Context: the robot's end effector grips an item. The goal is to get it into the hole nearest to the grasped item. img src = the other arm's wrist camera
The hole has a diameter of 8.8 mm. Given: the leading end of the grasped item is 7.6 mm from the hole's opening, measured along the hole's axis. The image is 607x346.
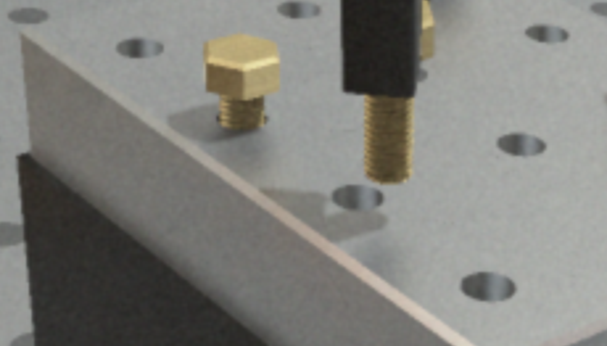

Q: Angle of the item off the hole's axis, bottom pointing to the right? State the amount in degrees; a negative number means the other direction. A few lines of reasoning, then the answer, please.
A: Bottom at (388, 172)
10 mm back along its center line: (388, 119)
If it were straight, that would be at (390, 116)
The difference has a component of 1.1 px to the left
At about 6.39 px/mm, that's 1.1 / 6.39 = 0.2 mm
Its top leans asin(0.2 / 10) = 1° that way, so its bottom points to the right
Answer: 1
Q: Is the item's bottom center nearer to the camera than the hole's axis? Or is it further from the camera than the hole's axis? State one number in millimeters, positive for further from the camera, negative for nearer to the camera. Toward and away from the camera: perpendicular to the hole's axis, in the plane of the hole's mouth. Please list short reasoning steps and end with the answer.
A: Bottom at (388, 172), hole at (357, 197)
Gap along the axis ≈ 7.6 mm
Pushed straight in, it lands at (386, 214)
Its miss has a component of 15.4 px nearer to the camera
Scale that way ≈ 2.97 px/mm
Offset = 15.4 / 2.97 = 5.2 mm
Answer: -5.2
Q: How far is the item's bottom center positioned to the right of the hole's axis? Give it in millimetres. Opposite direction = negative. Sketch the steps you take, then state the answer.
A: Bottom at (388, 172), hole at (357, 197)
Gap along the axis ≈ 7.6 mm
Pushed straight in, it lands at (386, 214)
Its miss has a component of 29.5 px to the right
Scale that way ≈ 6.14 px/mm
Offset = 29.5 / 6.14 = 4.8 mm
Answer: 4.8
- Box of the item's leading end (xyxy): [364, 159, 412, 186]
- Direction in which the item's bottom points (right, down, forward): [-0.09, 0.75, 0.65]
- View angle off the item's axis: 57°
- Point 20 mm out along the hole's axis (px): (360, 86)
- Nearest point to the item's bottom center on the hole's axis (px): (358, 156)
